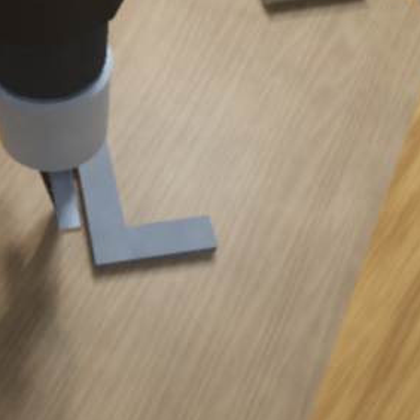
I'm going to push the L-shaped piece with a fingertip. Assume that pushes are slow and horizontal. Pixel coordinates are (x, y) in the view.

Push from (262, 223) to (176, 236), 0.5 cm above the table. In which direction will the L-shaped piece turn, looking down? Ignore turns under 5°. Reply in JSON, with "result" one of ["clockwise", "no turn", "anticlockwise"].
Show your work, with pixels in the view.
In the view, it goes mostly left.
The center of mass is at (126, 215).
The push's line passes below the center of mass.
Pushing left, below the center of mass, turns it clockwise.
Answer: {"result": "clockwise"}
